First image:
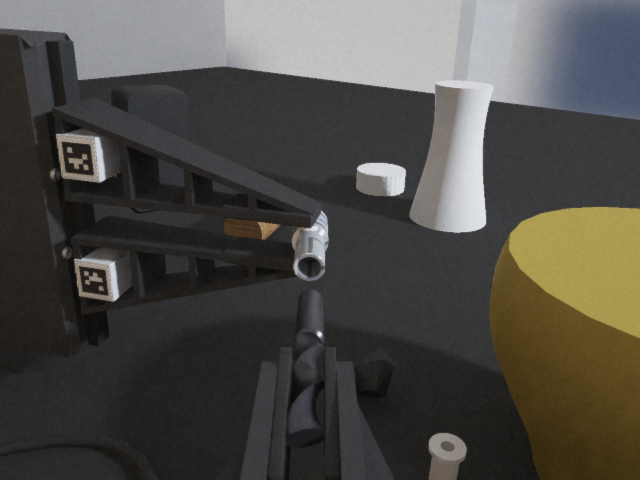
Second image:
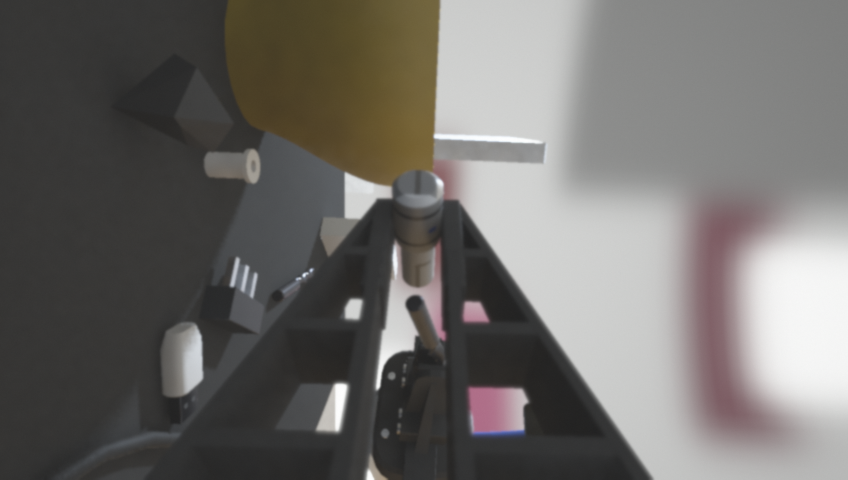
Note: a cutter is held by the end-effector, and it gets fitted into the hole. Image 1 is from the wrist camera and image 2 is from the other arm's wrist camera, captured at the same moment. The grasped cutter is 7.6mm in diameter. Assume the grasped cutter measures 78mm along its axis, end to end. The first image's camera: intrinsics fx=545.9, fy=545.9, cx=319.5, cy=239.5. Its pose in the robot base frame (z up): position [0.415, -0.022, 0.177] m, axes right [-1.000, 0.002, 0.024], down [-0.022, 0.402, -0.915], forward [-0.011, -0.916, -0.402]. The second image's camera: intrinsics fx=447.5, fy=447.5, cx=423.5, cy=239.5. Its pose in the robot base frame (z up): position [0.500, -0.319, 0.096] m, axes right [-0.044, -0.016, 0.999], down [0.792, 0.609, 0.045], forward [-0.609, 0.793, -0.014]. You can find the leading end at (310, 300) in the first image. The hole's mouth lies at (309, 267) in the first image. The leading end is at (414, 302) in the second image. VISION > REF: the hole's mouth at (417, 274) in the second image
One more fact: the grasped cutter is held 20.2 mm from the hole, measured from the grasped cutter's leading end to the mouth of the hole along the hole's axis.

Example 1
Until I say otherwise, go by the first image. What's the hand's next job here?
Tilt the cutter's rear end 12 deg farther from the camera, pivoting on its leading end. Move the cutter 0.8 mm left and 1.5 mm closer to the camera. Then push it straight in.
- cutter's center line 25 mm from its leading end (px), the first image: (309, 329)
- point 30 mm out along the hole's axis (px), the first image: (307, 312)
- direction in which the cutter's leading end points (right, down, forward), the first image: [-0.01, -0.20, 0.98]
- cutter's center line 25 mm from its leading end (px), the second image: (426, 331)
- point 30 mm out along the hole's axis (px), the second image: (418, 316)
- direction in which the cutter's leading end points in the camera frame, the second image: [-0.20, -0.60, -0.77]
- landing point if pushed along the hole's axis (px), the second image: (413, 272)
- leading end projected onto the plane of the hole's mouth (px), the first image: (311, 271)
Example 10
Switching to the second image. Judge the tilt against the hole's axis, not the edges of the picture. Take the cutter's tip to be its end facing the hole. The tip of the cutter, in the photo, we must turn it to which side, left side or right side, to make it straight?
right
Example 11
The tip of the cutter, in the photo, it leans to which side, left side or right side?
left
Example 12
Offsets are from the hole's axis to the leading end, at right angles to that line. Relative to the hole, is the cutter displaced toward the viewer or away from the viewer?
Away from the viewer
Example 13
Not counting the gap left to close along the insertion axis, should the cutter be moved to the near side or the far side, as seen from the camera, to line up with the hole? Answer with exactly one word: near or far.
near
